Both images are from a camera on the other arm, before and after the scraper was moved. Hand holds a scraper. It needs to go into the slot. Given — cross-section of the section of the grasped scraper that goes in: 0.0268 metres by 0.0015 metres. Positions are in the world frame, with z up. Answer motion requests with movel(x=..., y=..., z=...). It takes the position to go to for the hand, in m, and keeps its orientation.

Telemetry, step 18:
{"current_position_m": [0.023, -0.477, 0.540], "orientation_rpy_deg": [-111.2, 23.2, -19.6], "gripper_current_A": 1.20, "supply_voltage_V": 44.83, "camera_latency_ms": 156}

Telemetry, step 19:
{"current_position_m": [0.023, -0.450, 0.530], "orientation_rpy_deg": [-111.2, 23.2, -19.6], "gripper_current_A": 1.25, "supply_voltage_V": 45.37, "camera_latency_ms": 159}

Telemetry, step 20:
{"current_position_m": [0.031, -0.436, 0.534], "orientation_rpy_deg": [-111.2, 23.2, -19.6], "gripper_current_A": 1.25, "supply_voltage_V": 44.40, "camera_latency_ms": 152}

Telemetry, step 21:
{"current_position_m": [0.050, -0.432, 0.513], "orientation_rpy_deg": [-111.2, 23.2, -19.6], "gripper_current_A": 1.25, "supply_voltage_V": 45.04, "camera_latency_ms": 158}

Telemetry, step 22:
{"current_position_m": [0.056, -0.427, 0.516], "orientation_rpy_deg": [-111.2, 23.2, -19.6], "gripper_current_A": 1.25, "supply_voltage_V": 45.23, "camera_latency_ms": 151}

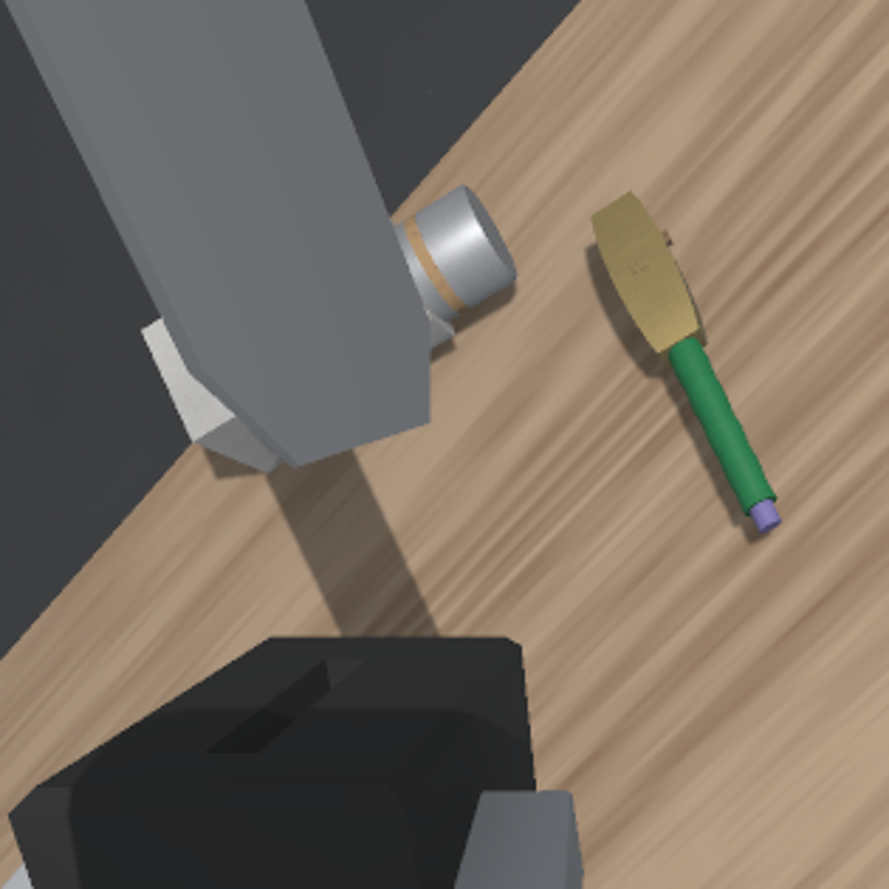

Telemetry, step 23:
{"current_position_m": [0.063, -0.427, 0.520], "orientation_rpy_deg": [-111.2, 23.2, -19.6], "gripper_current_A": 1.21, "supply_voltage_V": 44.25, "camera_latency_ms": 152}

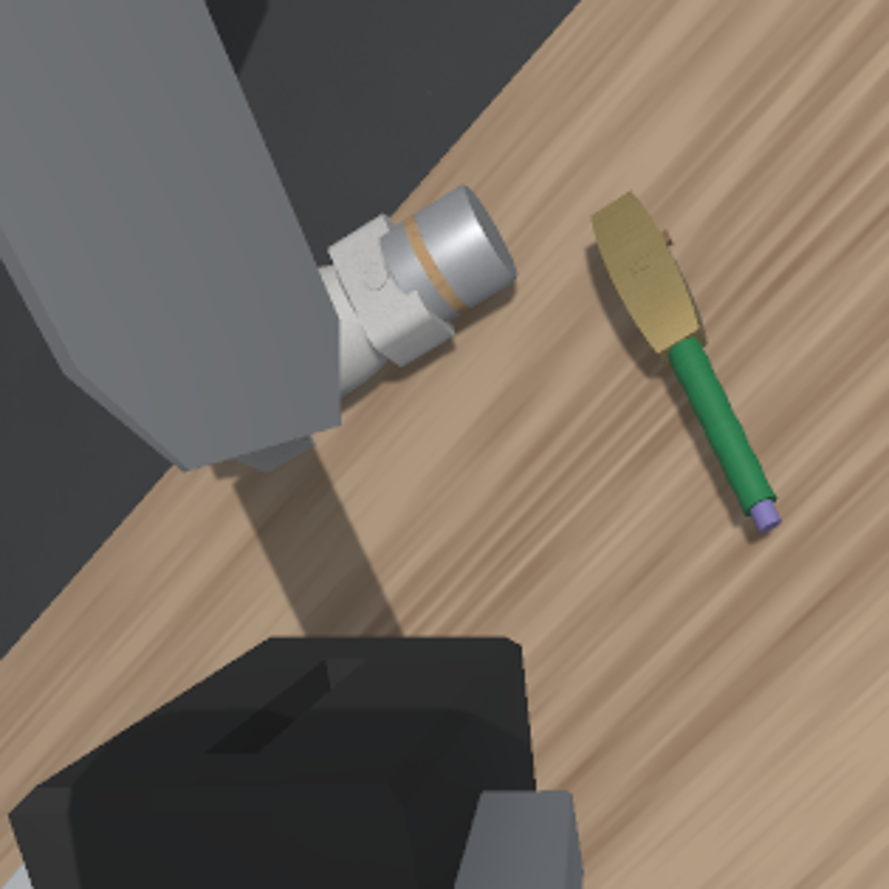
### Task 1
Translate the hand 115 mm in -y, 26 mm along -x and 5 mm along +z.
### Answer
movel(x=0.037, y=-0.542, z=0.525)
